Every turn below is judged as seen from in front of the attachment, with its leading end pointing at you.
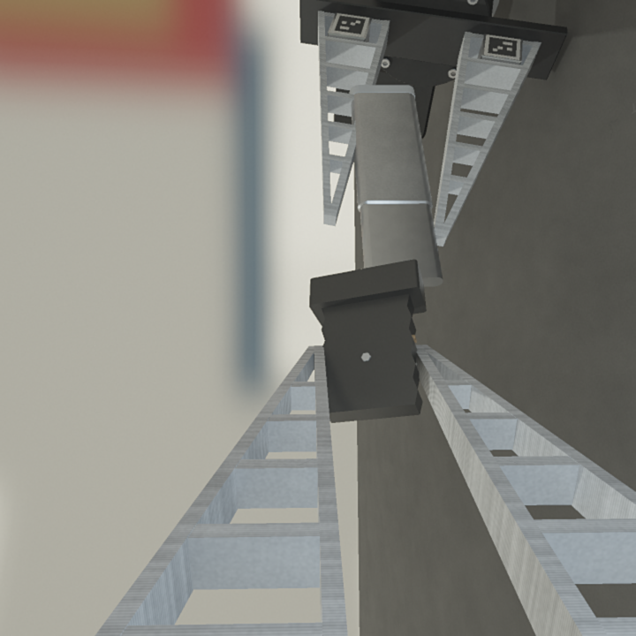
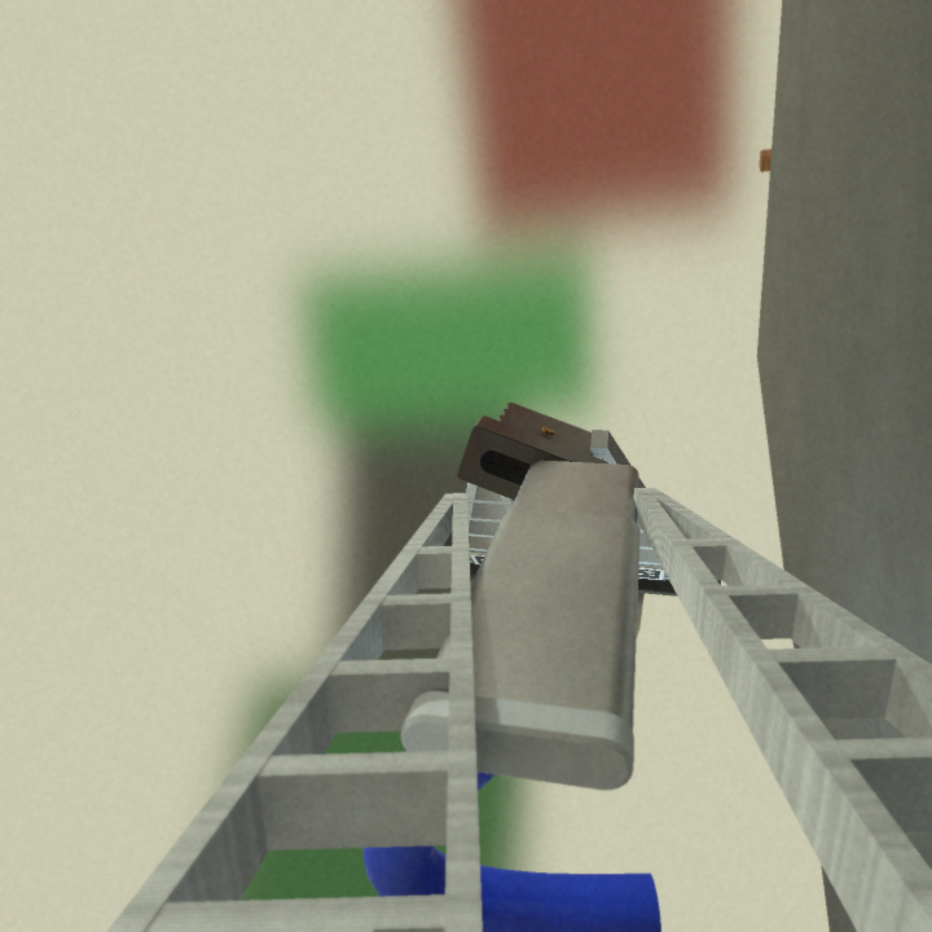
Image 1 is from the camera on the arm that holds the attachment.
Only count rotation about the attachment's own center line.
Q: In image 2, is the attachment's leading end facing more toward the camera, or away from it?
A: toward
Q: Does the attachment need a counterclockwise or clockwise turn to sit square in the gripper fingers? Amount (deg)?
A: 19 deg counterclockwise
